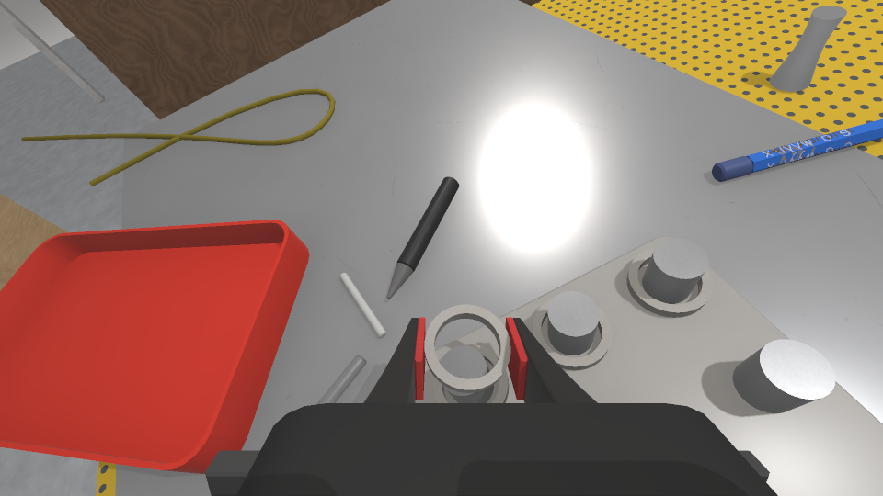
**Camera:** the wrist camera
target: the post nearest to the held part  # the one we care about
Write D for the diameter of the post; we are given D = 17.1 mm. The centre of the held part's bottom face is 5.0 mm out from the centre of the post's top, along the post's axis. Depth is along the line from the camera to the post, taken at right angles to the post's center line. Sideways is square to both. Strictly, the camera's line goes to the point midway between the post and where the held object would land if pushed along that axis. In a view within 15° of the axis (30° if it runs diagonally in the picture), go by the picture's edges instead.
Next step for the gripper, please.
Tilt the held part's top 11° left and 8° farther from the camera, pivoting on its bottom. Move the held part 4.8 mm left and 3.7 mm closer to the camera. Then push it straight on.

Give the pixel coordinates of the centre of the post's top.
(462, 369)

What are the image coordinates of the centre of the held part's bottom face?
(466, 349)

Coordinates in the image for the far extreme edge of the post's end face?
(450, 349)

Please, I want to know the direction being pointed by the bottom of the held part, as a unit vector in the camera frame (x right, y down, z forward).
[0.00, 0.54, 0.84]

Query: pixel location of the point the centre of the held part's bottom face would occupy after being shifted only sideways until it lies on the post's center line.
(459, 365)

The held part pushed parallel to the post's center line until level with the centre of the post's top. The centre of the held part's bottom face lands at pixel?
(469, 353)
